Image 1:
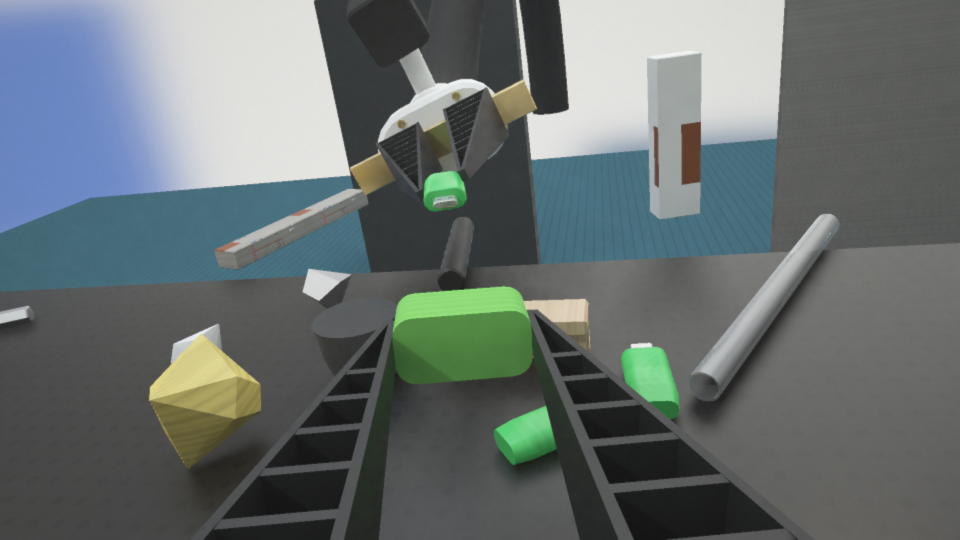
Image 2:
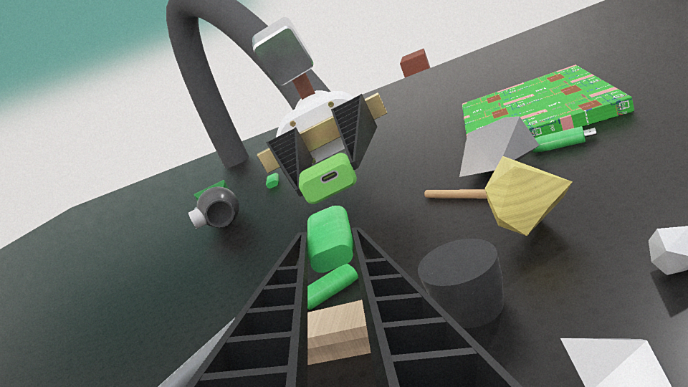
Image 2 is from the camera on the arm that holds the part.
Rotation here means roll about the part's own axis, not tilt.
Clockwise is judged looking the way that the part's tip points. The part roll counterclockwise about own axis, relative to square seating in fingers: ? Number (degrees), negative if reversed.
18
